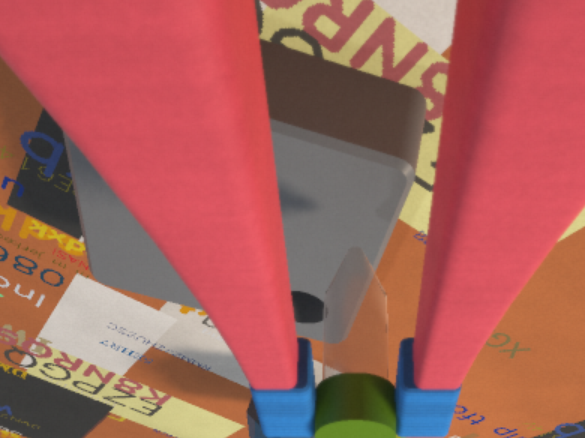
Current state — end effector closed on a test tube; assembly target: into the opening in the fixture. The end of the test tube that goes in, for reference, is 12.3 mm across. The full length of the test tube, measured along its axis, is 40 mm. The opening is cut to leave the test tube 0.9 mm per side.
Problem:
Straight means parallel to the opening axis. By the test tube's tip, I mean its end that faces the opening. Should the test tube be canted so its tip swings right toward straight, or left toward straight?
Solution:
Right
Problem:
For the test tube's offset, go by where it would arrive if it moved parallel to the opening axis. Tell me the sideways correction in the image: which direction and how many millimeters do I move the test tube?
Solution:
Left, 9.3 mm
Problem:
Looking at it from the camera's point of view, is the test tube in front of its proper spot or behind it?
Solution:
front
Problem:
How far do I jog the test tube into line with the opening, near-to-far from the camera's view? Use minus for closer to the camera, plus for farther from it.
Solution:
+38.3 mm
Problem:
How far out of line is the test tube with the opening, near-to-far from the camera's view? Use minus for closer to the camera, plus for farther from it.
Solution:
-38.3 mm
